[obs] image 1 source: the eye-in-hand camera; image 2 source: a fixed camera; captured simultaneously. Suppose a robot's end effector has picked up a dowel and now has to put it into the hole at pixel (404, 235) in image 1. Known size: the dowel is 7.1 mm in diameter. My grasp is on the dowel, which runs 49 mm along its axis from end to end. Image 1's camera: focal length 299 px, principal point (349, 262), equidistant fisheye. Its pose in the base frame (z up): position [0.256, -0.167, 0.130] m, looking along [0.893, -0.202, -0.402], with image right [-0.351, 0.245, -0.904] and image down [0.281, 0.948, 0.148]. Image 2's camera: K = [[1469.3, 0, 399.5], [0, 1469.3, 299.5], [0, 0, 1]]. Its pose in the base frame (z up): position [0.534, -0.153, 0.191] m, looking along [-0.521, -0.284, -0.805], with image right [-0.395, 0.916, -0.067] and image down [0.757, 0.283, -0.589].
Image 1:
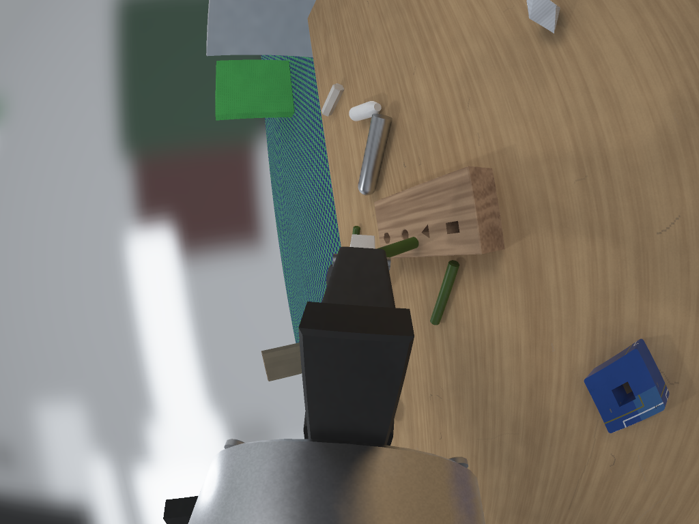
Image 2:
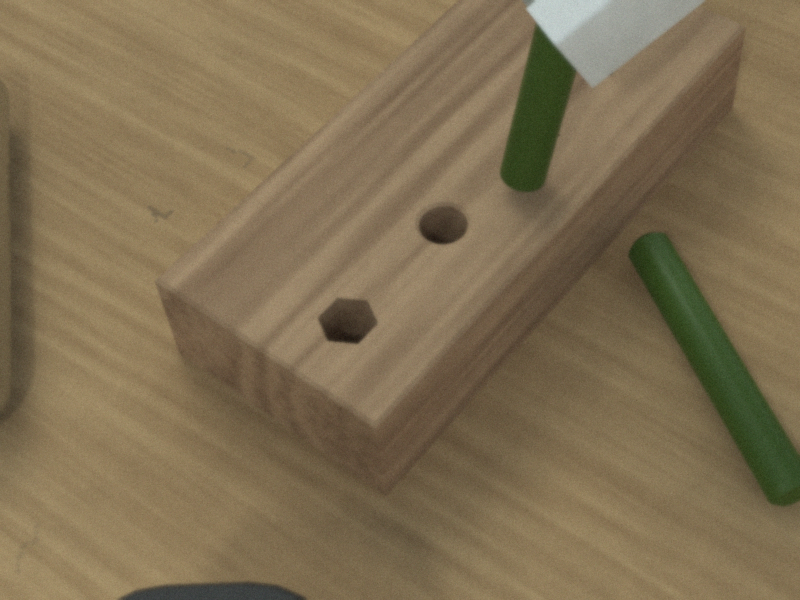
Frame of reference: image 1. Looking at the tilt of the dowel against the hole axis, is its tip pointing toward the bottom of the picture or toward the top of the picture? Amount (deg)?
Up, 7.7°
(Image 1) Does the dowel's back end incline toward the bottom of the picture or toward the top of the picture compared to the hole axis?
Down
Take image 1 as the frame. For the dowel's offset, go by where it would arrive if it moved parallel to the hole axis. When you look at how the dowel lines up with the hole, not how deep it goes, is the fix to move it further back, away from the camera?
Yes
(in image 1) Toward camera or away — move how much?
12.8 mm away from the camera.
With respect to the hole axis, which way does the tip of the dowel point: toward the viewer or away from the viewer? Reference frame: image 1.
Away
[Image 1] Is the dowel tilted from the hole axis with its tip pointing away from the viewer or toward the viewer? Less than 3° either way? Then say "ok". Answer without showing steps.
Away
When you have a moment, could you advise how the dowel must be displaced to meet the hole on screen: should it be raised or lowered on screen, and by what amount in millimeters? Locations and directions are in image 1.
Raised, 5.2 mm
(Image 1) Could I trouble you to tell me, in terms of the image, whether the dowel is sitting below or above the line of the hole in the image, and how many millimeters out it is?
Below, 5.2 mm
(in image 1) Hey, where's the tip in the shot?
(415, 242)
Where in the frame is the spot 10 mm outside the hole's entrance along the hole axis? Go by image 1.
(391, 236)
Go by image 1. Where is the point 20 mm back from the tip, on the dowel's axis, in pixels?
(390, 250)
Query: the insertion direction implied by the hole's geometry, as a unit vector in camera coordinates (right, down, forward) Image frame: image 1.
[0.90, -0.15, 0.40]
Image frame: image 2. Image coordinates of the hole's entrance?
(443, 222)
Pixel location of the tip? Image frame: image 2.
(521, 178)
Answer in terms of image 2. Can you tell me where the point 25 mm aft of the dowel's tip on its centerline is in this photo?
(553, 59)
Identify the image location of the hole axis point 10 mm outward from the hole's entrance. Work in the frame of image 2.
(440, 179)
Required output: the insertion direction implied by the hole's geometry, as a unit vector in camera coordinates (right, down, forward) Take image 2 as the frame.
[0.07, 0.59, 0.80]
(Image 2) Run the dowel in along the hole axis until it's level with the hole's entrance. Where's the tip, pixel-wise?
(521, 185)
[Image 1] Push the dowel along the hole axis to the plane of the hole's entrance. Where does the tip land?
(417, 241)
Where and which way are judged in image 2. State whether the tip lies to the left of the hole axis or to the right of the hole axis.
Right
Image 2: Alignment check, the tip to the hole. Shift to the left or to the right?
Left
